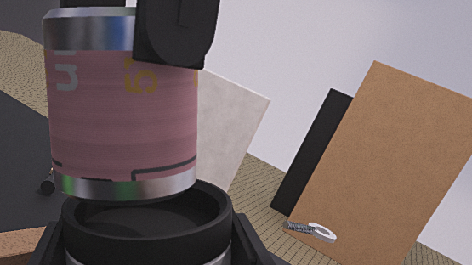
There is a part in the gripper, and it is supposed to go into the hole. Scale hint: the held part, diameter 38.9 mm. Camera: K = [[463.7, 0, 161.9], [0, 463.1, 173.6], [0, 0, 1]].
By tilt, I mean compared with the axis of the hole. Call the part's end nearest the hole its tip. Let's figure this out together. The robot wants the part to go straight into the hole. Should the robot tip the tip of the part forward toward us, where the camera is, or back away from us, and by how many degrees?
Back away from us, 2 degrees.

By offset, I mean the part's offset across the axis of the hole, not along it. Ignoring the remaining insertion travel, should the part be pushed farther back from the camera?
Yes.

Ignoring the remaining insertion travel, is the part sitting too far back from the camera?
No.

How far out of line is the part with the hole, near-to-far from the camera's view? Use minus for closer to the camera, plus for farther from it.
-3 mm

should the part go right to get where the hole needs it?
yes
